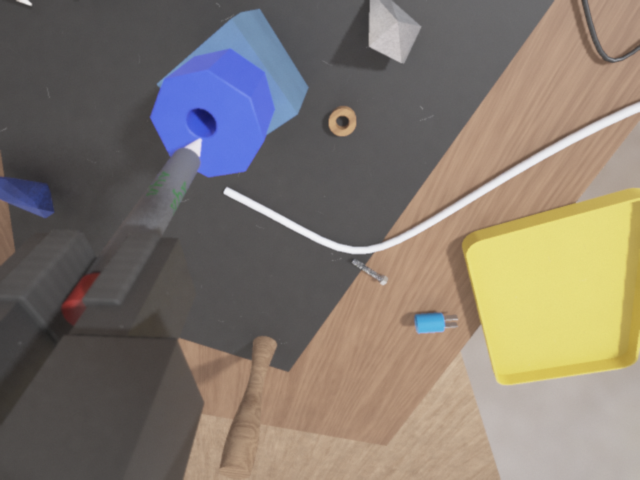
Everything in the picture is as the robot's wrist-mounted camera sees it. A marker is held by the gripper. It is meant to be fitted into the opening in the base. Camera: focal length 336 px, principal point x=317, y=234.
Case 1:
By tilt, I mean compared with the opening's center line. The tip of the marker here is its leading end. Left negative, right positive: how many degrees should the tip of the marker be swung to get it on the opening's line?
2°
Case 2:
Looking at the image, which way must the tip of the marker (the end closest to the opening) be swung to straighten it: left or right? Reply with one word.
right
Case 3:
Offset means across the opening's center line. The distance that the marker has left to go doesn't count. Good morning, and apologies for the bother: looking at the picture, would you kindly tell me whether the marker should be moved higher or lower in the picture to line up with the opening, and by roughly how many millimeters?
Higher, by 6.3 mm
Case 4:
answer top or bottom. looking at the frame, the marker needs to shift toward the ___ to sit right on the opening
top
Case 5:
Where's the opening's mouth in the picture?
x=201, y=123
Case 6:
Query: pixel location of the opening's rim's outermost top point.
x=197, y=108
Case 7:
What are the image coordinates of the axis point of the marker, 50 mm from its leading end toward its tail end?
x=164, y=196
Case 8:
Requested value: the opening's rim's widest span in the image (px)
33 px
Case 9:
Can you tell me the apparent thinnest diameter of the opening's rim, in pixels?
26 px
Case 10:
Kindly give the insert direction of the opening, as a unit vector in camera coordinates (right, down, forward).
[0.03, -0.64, 0.77]
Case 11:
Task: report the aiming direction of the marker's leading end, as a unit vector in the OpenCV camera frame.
[-0.01, -0.63, 0.78]
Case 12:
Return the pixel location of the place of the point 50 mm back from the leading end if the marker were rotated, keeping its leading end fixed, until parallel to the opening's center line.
x=159, y=197
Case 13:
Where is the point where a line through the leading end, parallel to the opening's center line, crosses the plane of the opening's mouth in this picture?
x=202, y=136
